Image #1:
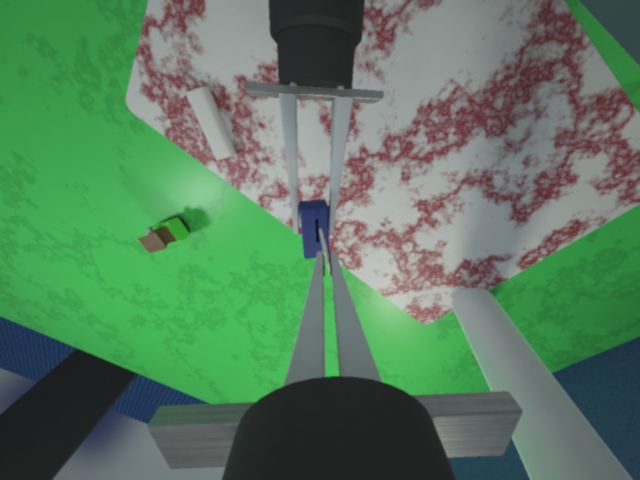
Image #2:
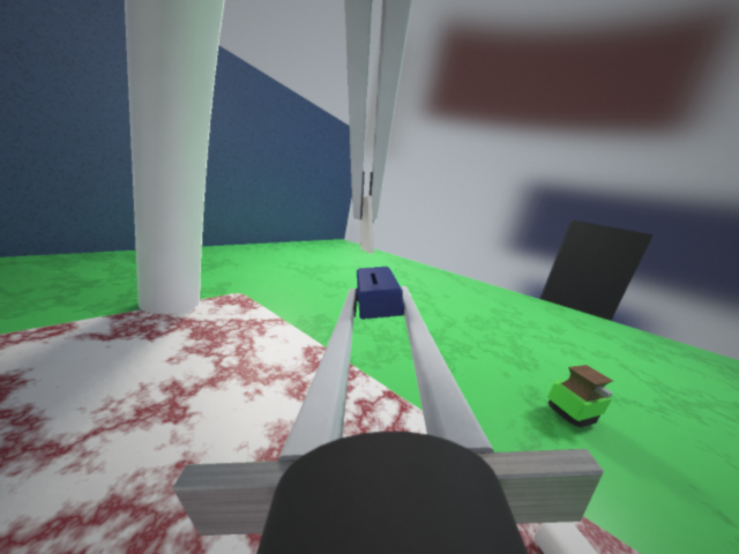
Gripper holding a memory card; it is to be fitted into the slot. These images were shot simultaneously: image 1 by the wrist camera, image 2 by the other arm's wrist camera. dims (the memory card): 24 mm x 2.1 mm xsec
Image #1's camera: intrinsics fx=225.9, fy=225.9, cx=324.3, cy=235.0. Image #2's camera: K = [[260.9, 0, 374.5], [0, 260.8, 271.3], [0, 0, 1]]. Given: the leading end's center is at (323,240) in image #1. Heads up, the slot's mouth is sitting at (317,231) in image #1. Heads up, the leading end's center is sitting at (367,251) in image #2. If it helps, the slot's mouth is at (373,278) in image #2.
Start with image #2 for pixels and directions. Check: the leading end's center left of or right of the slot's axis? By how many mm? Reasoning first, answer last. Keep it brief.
Leading end at (367,251), slot at (373,278)
Gap along the axis ≈ 18.0 mm
Pushed straight in, it lands at (368,279)
Its miss has a component of 5.0 px left
Scale that way ≈ 1.58 px/mm
Offset = 5.0 / 1.58 = 3.2 mm
Final answer: left, 3.2 mm

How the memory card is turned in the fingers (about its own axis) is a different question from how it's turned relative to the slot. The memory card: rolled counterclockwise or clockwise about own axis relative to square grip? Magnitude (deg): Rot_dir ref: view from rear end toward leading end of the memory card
counterclockwise, 11 degrees

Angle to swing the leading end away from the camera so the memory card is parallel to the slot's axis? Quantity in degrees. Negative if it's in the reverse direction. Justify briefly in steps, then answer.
If it were straight, the memory card would be seen about 79° from end-on
It's seen about 83° from end-on
Its rear end leans 83 - 79 = 4° away from the camera, so its leading end points toward the camera
Final answer: 4

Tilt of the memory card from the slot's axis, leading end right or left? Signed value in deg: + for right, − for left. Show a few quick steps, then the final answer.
Leading end at (367,251)
30 mm back along its center line: (364,200)
If it were straight, that would be at (363,200)
The difference has a component of 0.7 px right
At about 1.71 px/mm, that's 0.7 / 1.71 = 0.4 mm
Its rear end leans asin(0.4 / 30) = 1° that way, so its leading end points left
Final answer: -1

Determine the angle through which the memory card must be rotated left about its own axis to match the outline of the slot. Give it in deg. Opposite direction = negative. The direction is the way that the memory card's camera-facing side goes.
11

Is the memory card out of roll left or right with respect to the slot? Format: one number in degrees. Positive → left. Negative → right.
-11

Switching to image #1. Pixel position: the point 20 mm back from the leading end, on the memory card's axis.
(326,254)

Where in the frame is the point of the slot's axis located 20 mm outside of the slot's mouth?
(319,242)

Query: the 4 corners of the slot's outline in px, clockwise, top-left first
(314,219), (318,219), (319,242), (316,242)

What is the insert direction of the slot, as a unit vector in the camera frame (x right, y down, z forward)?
[-0.14, -0.50, 0.86]

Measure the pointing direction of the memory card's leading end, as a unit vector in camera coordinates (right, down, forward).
[-0.12, -0.55, 0.83]

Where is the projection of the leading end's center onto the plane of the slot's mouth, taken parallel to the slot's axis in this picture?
(320,229)

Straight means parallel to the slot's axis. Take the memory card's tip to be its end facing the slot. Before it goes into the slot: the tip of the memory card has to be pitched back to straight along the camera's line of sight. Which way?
Away from the lens

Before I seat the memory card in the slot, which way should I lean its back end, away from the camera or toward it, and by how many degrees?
Toward the camera, by 3 degrees.
